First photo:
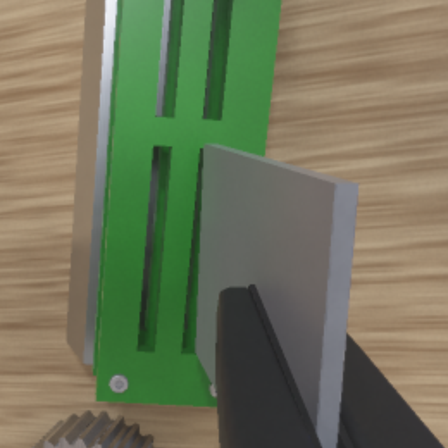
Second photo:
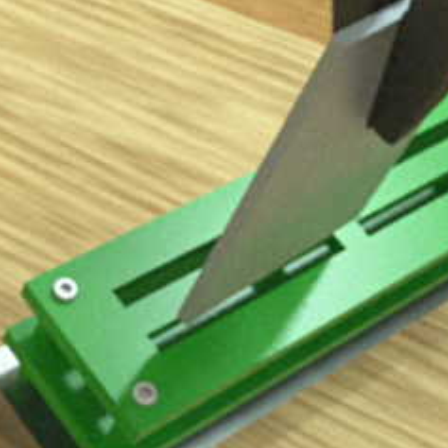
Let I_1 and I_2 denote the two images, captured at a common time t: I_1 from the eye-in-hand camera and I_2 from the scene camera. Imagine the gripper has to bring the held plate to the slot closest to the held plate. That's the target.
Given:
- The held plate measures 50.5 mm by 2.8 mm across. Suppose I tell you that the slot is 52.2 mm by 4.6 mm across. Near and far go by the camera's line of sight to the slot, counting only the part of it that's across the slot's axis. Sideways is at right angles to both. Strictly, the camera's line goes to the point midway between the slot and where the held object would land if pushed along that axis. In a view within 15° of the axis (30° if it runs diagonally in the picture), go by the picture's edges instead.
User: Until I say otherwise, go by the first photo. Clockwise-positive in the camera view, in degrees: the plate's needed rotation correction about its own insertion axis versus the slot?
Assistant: 3°
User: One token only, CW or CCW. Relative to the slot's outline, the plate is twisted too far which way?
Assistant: CCW
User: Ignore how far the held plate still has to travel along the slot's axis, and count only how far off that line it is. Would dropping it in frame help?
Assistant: Yes
